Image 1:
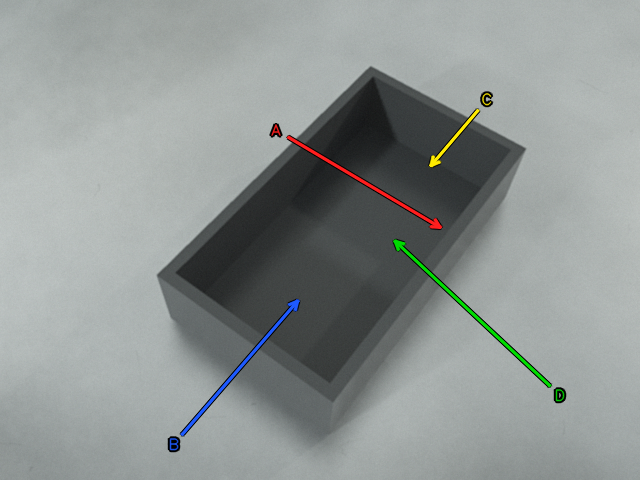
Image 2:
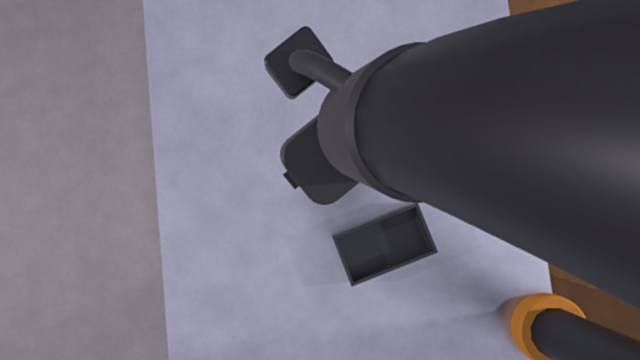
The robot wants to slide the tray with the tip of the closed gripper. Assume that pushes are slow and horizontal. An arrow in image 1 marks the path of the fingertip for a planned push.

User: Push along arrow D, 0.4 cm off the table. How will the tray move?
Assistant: It slides, and turns counterclockwise by about 20° (seen from above).
